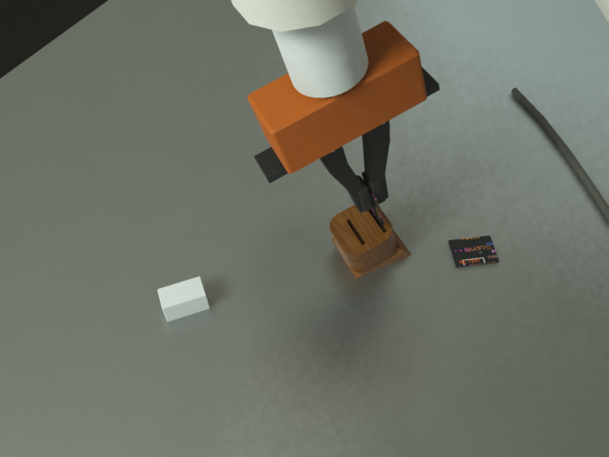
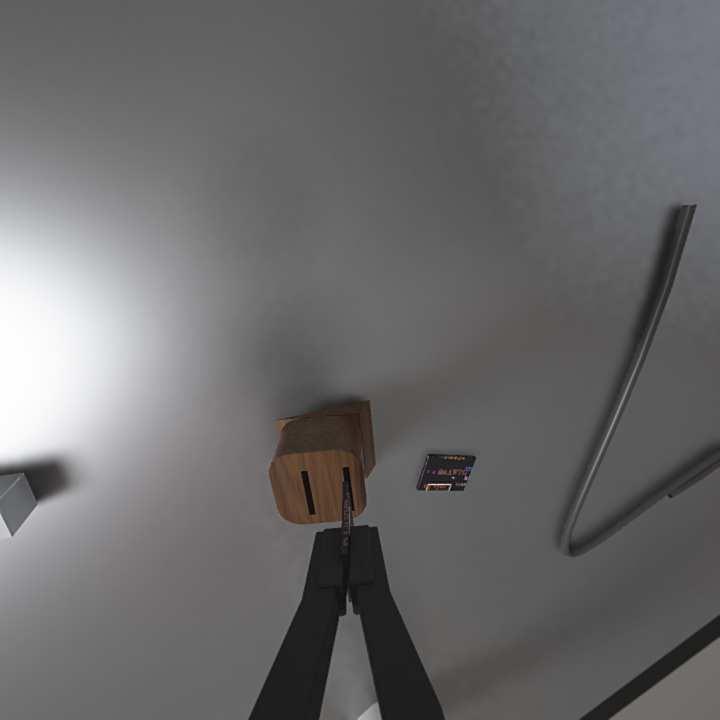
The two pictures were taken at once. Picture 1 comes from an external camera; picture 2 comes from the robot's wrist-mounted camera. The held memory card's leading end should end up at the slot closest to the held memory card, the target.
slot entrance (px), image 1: [377, 220]
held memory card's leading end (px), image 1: [375, 214]
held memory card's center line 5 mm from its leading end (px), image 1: [374, 210]
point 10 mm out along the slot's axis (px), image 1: [374, 212]
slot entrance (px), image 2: [348, 489]
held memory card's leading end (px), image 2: [348, 503]
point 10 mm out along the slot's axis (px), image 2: [348, 508]
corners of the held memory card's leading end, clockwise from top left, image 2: [342, 481], [347, 480], [353, 524], [349, 525]
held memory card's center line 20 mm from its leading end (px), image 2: [348, 546]
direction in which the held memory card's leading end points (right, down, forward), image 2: [-0.03, -0.40, 0.92]
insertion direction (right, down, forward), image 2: [-0.03, -0.40, 0.92]
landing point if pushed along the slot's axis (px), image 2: [348, 489]
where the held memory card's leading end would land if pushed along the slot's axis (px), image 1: [376, 220]
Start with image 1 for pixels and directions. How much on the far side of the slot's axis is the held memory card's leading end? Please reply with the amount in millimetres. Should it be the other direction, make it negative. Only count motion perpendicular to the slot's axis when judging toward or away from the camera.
-0.1
